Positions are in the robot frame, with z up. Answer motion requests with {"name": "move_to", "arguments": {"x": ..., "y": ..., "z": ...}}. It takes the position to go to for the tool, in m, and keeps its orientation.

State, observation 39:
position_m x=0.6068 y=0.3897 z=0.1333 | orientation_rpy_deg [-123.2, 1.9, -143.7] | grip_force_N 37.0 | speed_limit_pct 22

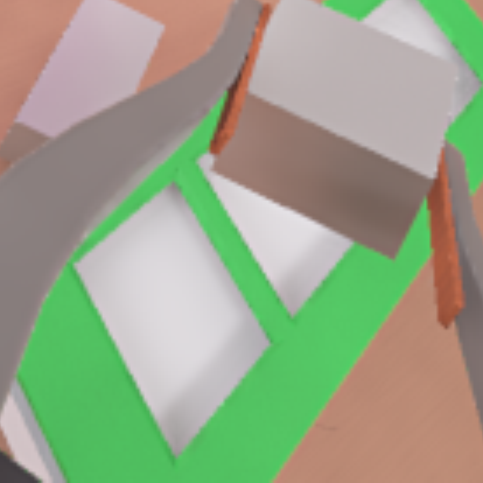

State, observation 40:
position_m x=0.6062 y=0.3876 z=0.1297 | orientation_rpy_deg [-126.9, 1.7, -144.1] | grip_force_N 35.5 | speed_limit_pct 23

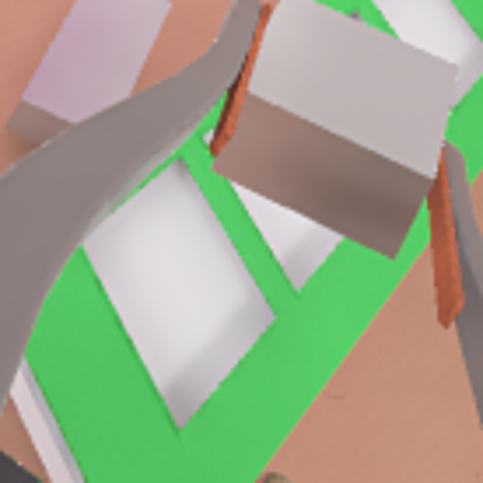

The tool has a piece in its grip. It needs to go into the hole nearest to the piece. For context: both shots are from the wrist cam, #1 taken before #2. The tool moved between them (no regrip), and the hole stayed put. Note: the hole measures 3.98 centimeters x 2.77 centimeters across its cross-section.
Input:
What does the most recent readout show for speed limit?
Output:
23%
